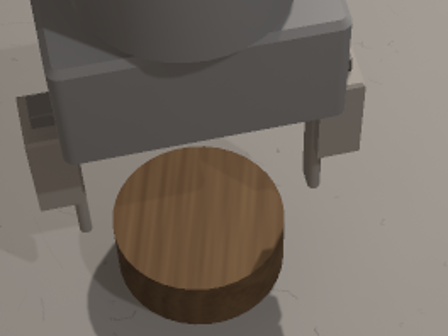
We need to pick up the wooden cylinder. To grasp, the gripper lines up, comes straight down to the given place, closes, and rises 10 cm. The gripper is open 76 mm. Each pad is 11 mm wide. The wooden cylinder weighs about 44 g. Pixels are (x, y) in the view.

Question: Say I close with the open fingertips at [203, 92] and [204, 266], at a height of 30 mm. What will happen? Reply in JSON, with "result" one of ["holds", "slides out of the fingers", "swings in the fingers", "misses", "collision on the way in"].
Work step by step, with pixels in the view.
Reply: Way in: clear.
Between the pads: nothing. They close 5 mm short of it.
Answer: {"result": "misses"}
